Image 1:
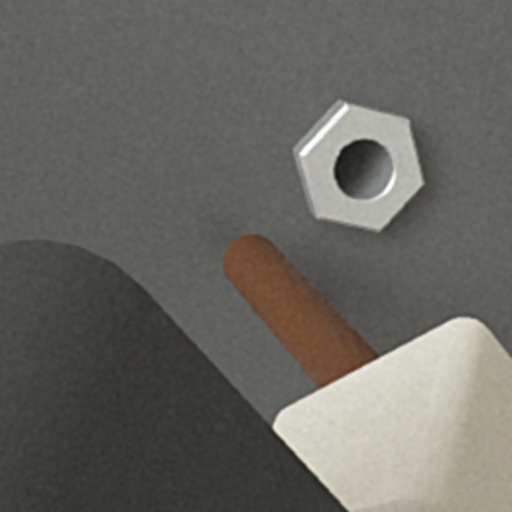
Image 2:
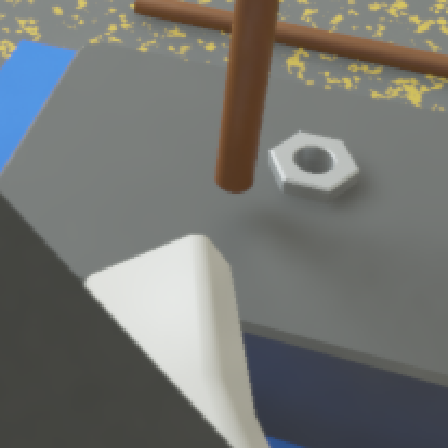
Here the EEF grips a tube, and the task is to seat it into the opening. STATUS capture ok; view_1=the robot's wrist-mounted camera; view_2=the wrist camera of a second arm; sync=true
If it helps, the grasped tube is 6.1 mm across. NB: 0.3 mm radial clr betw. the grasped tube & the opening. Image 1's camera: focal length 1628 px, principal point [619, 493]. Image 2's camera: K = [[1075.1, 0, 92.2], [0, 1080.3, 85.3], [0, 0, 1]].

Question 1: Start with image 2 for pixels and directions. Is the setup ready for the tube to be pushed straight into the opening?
Not yet. Move the tube 12.1 mm right and 10.3 mm to the far side. Then slide it straight in.
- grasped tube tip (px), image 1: [250, 261]
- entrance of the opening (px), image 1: [364, 170]
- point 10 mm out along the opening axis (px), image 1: [393, 191]
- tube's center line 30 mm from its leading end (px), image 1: [338, 360]
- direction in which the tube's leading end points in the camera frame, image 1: [-0.45, -0.41, 0.79]
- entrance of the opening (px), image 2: [314, 159]
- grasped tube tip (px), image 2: [234, 179]
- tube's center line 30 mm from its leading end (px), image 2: [254, 24]
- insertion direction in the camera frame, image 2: [0.01, 0.79, 0.61]
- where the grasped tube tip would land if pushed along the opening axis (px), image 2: [233, 191]
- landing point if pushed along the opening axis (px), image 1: [245, 255]

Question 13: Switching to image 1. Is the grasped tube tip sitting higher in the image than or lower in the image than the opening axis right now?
lower

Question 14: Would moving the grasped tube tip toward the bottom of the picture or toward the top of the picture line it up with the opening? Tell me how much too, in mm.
up, 7.7 mm

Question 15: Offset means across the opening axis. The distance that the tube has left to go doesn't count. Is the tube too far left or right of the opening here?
left

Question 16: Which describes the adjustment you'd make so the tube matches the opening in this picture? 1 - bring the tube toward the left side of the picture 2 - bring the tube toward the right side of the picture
2
